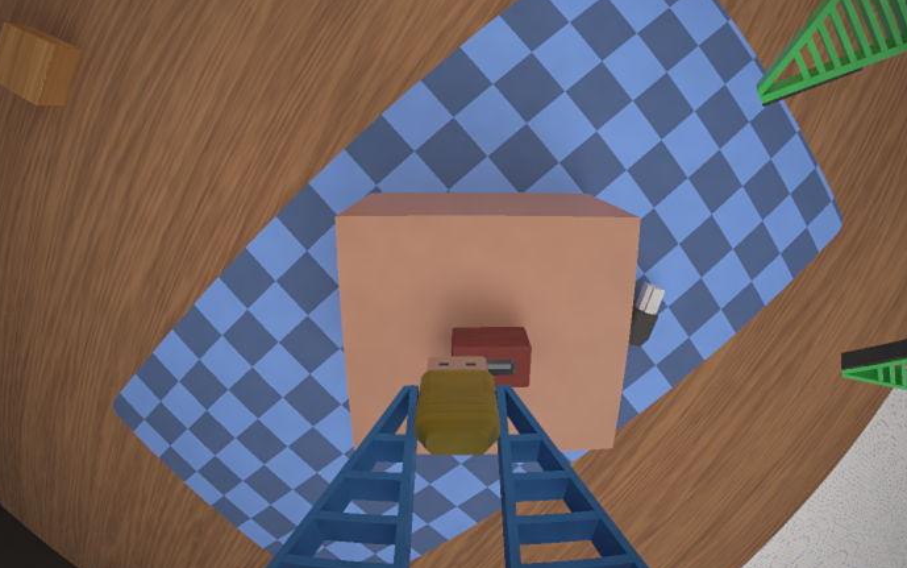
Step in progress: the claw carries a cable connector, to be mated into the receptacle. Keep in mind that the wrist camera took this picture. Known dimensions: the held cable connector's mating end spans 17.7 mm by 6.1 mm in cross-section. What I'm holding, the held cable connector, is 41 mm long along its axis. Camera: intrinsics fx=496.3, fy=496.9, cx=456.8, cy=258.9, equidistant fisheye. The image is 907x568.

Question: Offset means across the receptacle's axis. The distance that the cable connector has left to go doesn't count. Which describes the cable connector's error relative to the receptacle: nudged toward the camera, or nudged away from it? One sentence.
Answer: It's nudged toward the camera.
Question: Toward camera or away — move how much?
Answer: 16.1 mm away from the camera.
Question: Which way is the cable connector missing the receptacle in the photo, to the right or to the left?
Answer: It's missing it to the left.
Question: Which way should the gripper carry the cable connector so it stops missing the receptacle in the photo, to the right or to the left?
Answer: It should carry it to the right.
